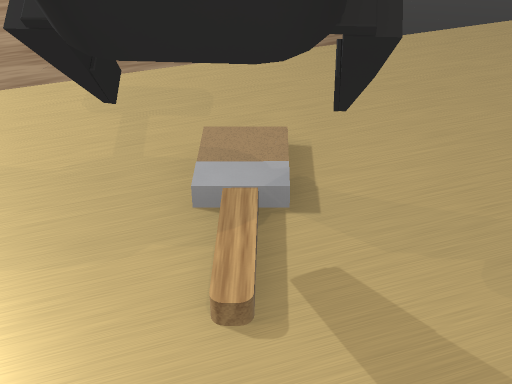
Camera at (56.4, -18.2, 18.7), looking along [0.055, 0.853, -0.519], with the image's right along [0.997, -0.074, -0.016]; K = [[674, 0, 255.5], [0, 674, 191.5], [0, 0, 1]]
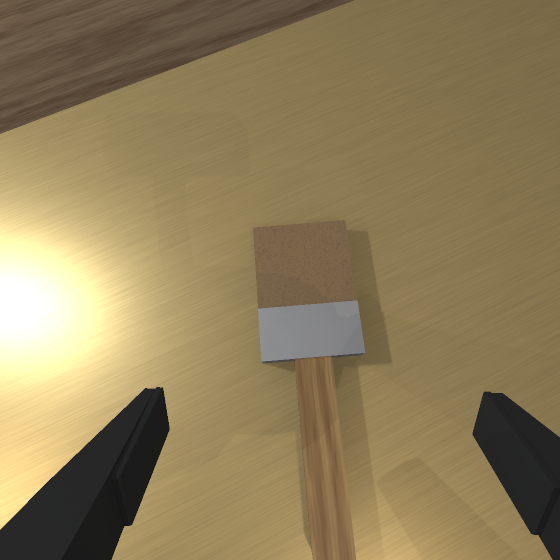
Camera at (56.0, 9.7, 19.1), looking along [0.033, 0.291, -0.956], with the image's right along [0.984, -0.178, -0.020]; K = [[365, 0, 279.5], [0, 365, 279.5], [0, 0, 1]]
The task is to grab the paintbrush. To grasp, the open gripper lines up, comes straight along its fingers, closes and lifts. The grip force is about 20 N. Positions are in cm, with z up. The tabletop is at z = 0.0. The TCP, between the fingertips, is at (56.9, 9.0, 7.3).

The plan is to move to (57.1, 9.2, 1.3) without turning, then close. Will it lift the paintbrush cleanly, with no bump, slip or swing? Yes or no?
Yes

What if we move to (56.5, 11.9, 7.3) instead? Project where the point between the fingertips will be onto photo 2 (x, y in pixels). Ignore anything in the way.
(291, 320)
